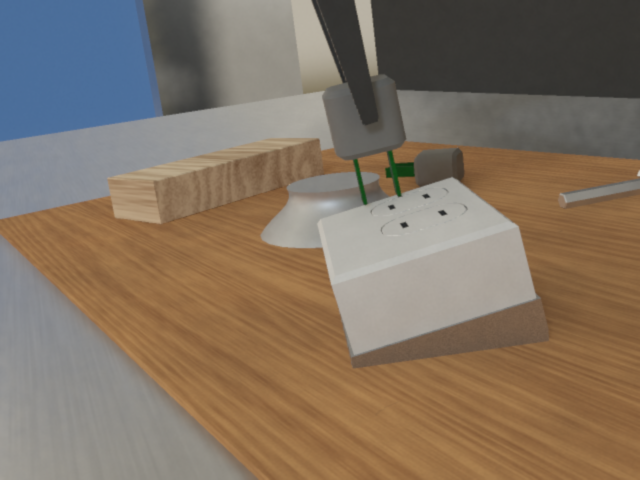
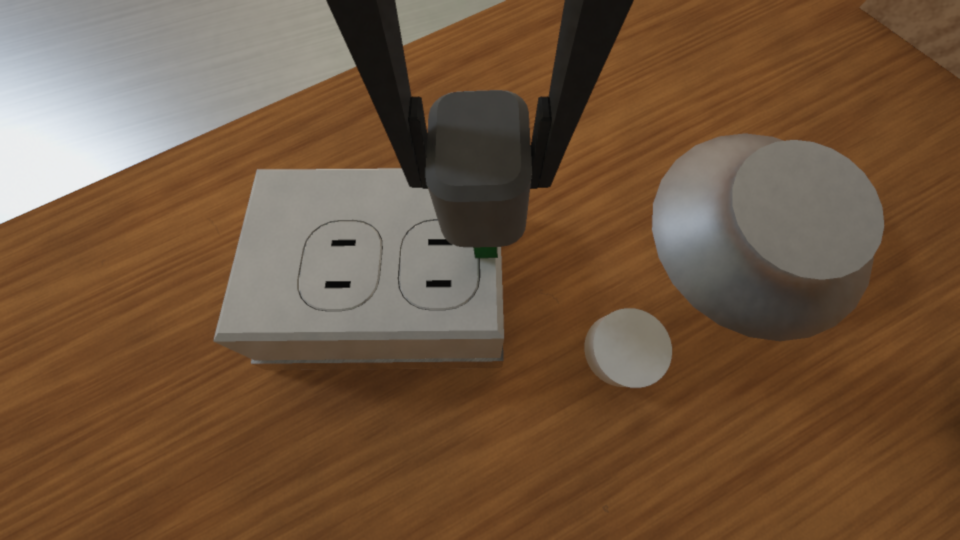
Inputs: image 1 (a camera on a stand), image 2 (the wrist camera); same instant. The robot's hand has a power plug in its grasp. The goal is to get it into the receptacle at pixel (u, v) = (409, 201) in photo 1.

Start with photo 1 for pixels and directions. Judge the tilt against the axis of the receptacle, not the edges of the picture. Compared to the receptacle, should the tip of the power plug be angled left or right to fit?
Right.

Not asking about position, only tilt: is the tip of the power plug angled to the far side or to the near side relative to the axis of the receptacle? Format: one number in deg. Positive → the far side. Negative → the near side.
3

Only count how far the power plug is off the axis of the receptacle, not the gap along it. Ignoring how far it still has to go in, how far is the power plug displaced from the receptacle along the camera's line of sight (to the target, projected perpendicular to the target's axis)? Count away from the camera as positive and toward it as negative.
+12.2 mm
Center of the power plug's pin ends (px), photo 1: (381, 199)
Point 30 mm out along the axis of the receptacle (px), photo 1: (385, 119)
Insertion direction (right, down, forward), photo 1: [0.30, 0.92, 0.26]
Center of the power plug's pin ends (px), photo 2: (486, 235)
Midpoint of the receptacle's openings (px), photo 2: (439, 262)
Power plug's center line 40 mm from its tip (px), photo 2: (478, 147)
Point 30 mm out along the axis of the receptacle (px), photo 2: (427, 201)
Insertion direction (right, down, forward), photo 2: [0.00, 0.41, 0.91]
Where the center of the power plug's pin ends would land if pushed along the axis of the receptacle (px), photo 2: (486, 236)
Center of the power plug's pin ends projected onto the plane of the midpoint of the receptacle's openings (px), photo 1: (382, 201)
